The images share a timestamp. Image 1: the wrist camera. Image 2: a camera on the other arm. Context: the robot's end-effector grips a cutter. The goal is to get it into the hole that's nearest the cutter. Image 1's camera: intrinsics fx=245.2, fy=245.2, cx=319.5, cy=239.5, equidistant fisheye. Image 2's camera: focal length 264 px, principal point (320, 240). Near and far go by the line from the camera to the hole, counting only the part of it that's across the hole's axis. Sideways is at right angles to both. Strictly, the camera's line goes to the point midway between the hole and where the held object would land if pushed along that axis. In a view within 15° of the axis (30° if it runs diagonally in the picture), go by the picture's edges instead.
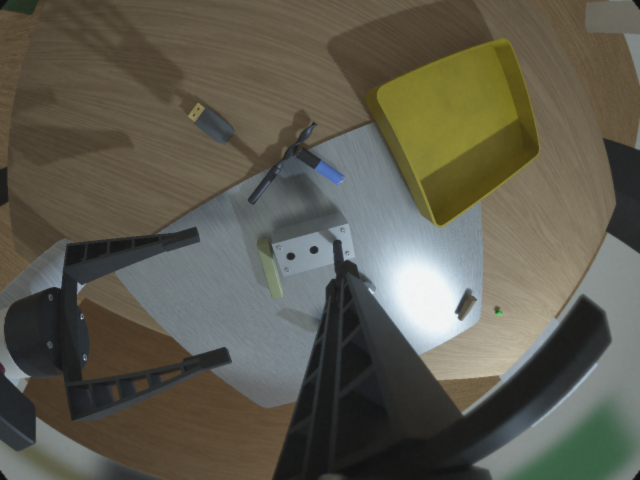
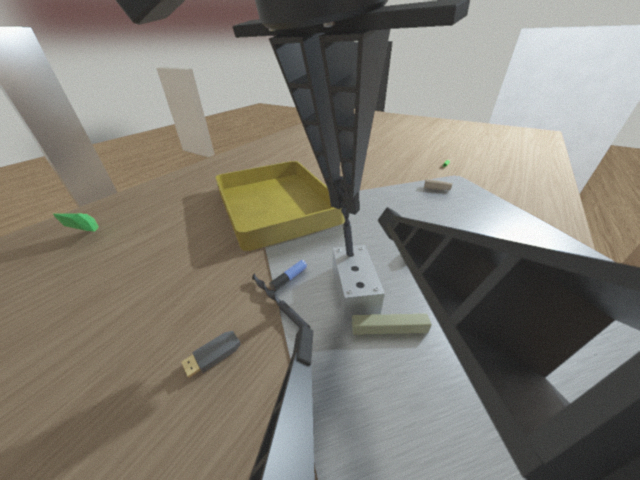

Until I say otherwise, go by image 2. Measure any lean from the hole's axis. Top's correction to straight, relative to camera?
10° away from the camera.
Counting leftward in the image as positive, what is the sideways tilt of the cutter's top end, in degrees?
6°
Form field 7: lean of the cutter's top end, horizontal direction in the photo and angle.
Left, 6°
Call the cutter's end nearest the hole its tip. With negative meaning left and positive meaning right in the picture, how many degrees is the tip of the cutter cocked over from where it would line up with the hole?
6°
